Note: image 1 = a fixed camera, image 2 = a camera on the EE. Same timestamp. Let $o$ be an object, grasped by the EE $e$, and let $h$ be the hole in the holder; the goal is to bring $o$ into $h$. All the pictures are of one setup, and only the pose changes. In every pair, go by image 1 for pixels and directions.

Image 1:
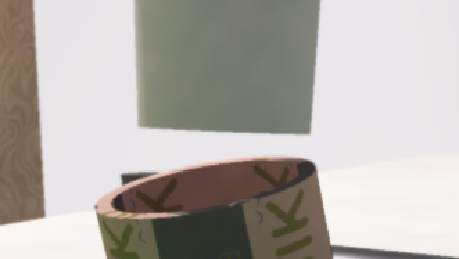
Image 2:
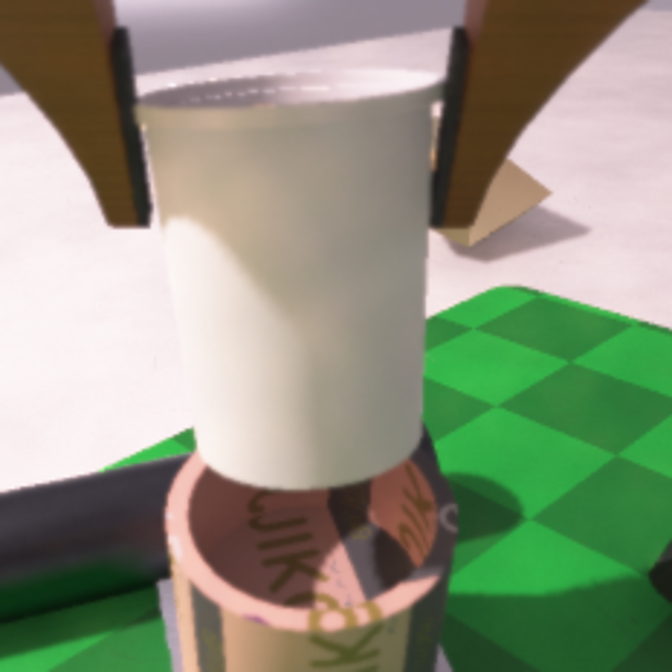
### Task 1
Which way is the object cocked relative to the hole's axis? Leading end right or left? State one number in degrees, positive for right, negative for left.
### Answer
-13
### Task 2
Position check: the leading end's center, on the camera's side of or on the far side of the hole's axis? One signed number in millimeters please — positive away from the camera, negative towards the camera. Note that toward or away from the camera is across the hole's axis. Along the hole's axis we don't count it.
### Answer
2.7
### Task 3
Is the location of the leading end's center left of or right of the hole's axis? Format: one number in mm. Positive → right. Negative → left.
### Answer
5.2

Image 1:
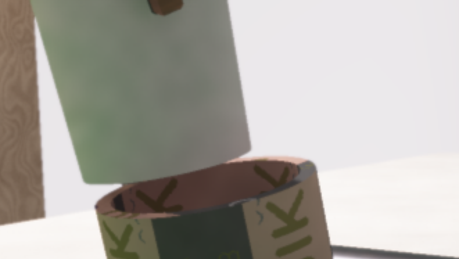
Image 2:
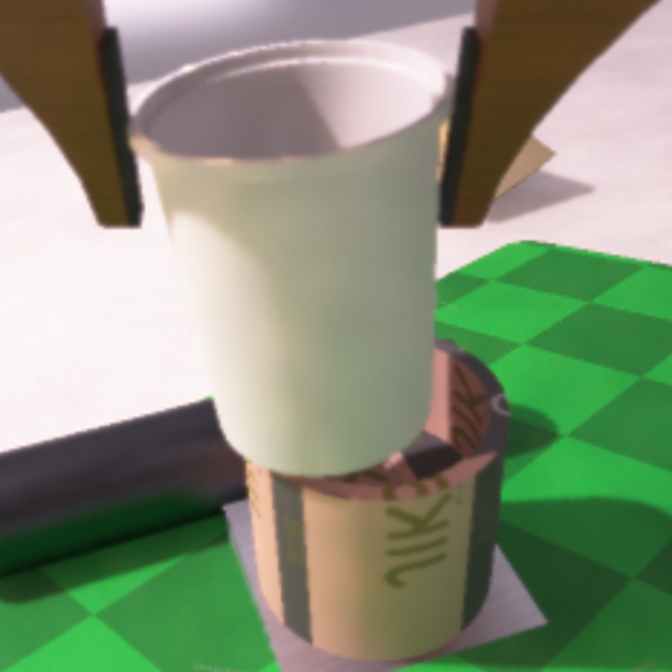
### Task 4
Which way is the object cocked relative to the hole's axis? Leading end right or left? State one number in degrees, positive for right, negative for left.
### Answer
0
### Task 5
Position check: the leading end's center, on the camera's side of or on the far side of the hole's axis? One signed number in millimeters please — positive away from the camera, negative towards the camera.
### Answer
5.7
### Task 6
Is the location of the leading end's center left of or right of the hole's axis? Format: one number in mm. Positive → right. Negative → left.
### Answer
-5.9

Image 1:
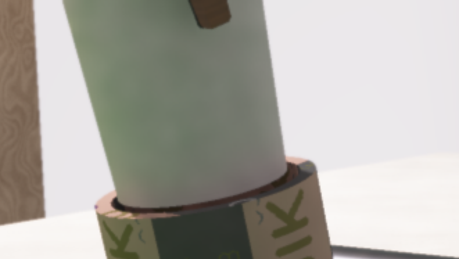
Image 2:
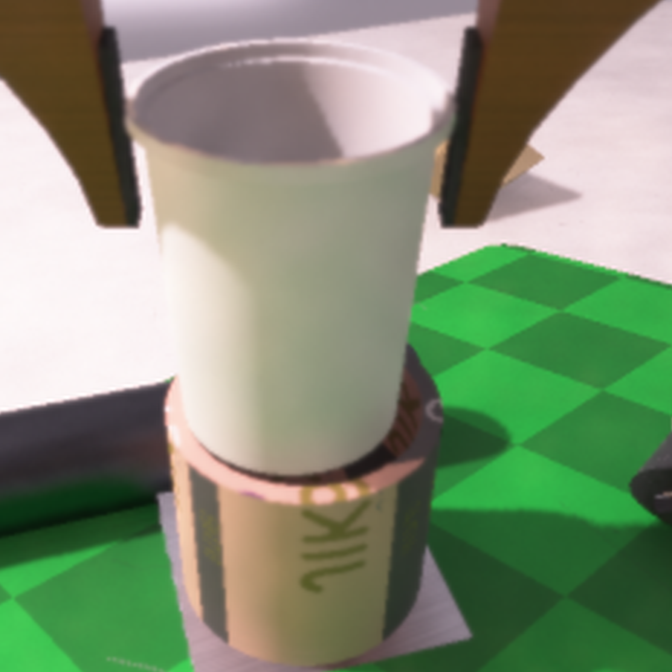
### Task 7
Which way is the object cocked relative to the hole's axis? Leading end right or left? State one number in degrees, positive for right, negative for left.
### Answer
0
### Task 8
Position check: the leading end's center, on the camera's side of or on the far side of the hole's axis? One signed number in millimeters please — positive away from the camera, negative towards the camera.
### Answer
2.0
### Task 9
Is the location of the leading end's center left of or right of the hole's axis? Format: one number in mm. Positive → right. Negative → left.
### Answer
-0.5
